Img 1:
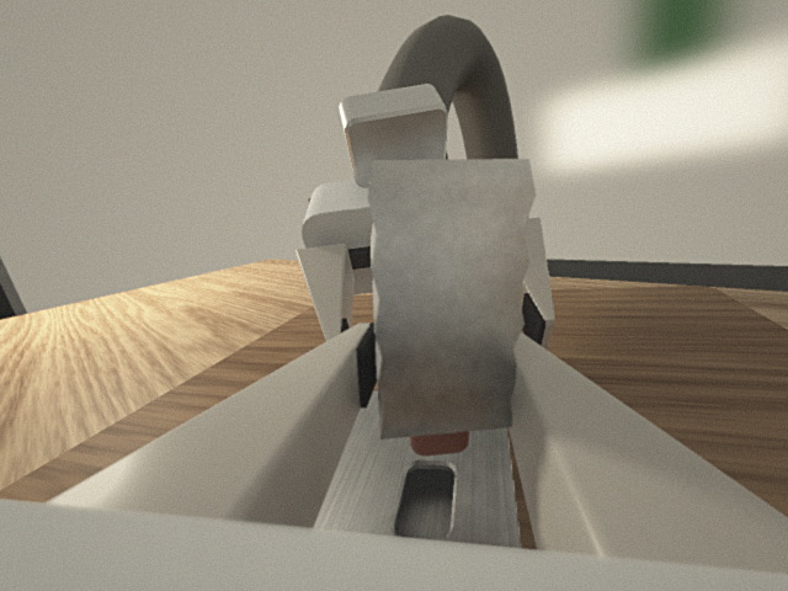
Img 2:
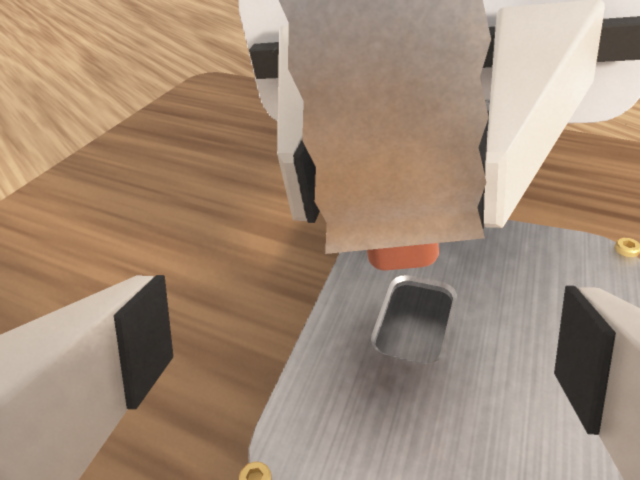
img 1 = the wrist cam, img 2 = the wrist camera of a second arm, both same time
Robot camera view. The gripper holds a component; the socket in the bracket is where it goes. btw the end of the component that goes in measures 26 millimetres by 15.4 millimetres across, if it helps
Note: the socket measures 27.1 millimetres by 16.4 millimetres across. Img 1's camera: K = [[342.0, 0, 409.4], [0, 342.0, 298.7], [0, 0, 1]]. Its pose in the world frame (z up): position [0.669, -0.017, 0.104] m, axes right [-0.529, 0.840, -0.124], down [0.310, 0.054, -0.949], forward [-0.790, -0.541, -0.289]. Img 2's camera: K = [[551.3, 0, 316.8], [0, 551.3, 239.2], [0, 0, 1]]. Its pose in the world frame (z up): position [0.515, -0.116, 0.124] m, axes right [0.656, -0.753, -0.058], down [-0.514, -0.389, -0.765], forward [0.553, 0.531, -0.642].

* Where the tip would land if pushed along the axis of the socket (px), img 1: (442, 496)
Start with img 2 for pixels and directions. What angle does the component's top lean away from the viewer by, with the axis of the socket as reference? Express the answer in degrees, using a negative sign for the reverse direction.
1
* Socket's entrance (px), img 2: (415, 316)
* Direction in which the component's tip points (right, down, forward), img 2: [0.16, 0.77, 0.61]
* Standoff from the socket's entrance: 27 mm
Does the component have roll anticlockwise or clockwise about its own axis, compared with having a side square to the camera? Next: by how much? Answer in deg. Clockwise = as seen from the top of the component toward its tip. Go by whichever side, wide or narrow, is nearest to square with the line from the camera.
Anticlockwise, 1°
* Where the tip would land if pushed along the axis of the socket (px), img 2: (396, 311)
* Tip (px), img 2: (400, 233)
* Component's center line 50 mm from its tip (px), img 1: (434, 248)
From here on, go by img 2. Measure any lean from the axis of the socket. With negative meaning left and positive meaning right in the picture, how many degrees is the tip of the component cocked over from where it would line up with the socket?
6°
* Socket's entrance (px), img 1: (426, 495)
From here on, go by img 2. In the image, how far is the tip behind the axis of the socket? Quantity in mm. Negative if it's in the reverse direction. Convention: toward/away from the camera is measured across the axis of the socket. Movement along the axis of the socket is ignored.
1
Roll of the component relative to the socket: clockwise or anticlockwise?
Anticlockwise
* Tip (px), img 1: (433, 423)
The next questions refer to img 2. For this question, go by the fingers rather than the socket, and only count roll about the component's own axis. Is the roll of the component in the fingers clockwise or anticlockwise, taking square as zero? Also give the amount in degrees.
Anticlockwise, 13°
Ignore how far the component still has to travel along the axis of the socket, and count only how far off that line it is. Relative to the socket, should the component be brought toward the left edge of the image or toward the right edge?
It should be brought toward the right edge.
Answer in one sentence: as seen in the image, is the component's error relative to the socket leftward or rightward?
Its error is leftward.
